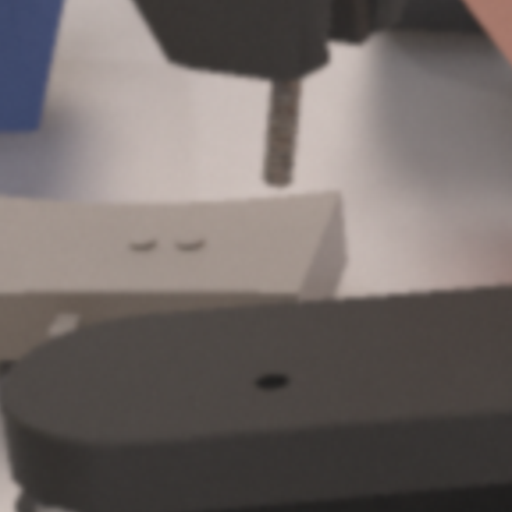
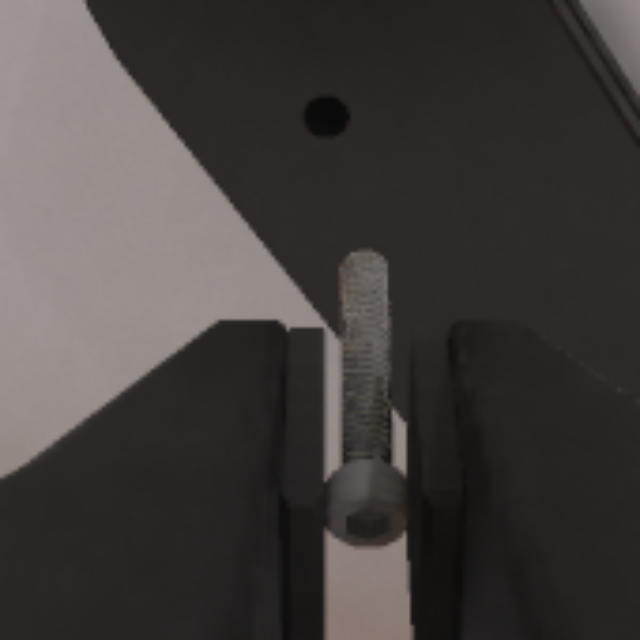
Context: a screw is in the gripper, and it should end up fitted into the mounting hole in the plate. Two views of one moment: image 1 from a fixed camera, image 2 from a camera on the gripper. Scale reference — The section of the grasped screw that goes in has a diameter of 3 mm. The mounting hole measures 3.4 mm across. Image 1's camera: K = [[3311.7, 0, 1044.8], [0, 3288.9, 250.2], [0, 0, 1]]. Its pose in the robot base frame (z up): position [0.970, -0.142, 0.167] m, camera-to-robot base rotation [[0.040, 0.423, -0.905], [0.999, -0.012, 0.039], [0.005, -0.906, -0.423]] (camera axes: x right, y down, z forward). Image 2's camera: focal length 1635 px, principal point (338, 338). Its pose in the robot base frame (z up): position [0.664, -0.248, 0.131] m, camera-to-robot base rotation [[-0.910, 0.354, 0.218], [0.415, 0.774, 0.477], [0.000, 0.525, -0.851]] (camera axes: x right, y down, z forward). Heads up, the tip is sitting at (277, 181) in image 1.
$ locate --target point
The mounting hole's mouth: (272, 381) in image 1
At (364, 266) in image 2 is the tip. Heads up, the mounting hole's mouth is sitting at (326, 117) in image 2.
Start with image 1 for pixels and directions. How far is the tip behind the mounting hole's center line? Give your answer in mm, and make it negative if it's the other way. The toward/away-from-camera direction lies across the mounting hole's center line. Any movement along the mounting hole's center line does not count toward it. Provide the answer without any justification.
1

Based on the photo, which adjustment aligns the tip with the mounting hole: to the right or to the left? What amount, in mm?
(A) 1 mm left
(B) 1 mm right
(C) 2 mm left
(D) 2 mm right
C

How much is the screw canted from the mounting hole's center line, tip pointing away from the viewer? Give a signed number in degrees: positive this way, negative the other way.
7

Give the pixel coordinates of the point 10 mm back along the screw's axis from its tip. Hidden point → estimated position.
(285, 88)

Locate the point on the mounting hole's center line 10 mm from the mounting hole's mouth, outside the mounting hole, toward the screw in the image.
(262, 288)

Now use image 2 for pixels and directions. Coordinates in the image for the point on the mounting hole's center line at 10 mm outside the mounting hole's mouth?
(325, 177)

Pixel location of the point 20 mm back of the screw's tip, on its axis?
(367, 510)

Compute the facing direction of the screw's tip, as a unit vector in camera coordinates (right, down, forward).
[0.00, -0.69, 0.73]

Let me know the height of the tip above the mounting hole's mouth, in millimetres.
20 mm

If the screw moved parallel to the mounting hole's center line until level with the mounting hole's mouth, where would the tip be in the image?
(360, 130)

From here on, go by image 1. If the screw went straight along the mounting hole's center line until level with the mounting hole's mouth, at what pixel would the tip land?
(296, 372)

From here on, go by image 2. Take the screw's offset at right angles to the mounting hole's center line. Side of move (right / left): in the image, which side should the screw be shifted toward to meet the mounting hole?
Left
